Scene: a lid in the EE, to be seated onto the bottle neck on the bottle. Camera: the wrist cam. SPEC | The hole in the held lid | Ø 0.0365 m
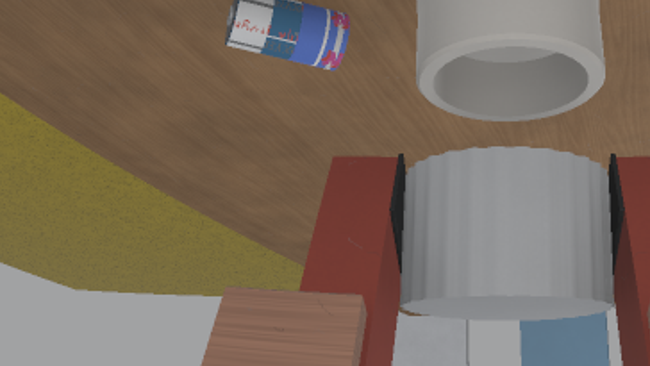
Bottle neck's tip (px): (510, 84)
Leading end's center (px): (507, 180)
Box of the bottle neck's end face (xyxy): [419, 39, 601, 121]
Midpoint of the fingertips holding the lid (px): (507, 193)
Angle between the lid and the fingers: 28°
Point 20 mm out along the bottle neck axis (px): (514, 185)
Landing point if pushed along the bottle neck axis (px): (505, 126)
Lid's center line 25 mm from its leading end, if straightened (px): (510, 299)
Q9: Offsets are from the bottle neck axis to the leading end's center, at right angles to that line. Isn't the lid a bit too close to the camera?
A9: No
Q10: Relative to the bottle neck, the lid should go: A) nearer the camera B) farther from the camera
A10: A
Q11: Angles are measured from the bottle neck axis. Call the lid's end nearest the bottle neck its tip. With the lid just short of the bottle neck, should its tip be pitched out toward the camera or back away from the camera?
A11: Back away from the camera
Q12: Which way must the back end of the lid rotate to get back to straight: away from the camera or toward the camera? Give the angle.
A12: Toward the camera, 2°
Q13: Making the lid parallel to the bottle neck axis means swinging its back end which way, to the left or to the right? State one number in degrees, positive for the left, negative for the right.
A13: -2
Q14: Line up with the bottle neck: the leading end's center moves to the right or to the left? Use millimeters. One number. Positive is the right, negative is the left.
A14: 1.4
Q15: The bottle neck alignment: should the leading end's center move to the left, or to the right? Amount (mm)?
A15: Right, 1.4 mm
